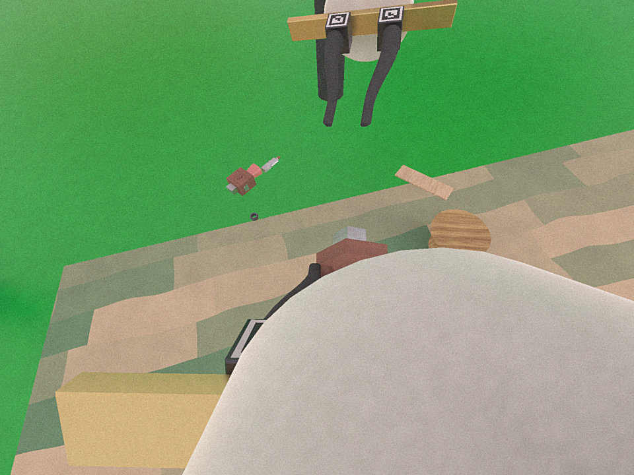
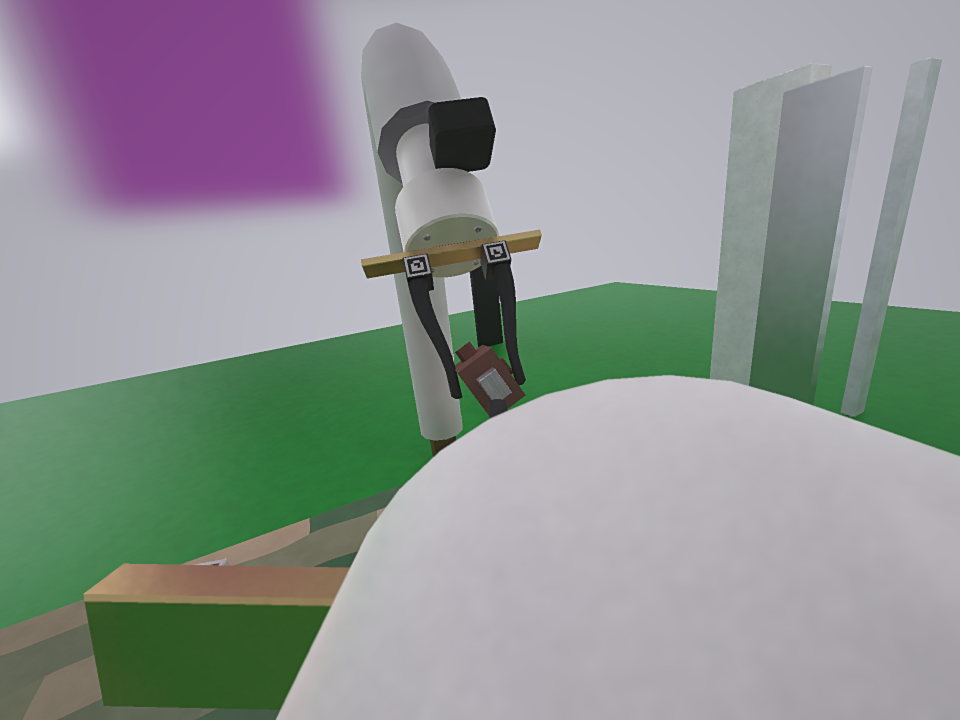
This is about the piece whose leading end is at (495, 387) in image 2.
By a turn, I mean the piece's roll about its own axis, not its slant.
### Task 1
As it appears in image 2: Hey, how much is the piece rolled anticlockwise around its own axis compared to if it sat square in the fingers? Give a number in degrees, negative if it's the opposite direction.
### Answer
25

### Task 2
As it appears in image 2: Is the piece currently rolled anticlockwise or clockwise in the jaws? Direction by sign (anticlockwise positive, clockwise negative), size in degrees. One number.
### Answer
25

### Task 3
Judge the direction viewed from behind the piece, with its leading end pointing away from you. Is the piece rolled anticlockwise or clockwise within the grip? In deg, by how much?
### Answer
Clockwise, 25 degrees
